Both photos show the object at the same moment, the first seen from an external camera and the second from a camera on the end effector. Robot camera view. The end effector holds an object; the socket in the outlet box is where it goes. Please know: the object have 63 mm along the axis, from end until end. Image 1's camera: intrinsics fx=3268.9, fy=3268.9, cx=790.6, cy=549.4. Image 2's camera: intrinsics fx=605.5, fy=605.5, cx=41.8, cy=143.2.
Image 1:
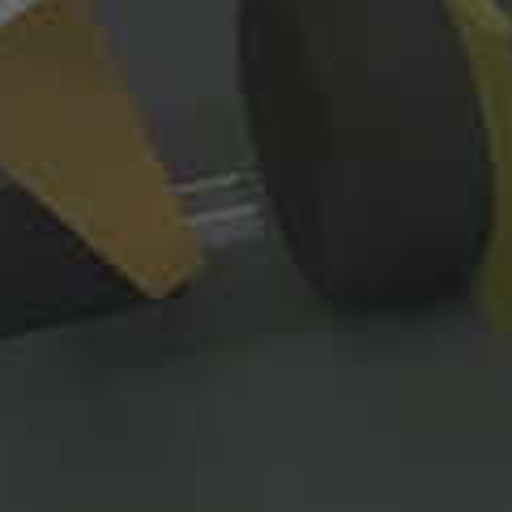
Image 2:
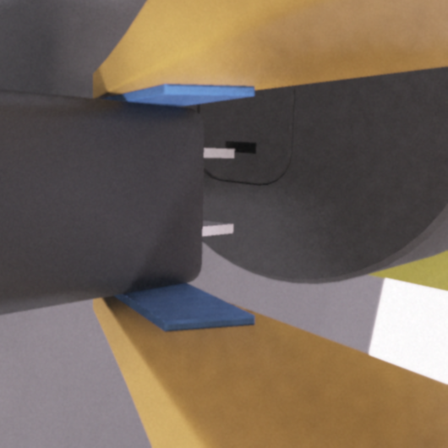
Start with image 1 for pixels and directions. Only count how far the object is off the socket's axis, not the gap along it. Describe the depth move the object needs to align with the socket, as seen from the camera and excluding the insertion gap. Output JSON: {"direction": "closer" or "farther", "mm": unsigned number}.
{"direction": "farther", "mm": 14.3}

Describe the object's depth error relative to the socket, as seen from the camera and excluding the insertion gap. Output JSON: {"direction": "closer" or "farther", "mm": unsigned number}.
{"direction": "closer", "mm": 14.3}

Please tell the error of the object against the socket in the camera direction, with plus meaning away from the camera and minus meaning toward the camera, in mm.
-14.3 mm

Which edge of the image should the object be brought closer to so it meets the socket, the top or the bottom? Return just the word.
top

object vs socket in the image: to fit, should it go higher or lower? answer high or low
high

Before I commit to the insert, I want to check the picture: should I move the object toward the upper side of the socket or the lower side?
Move it toward the upper side in the picture.
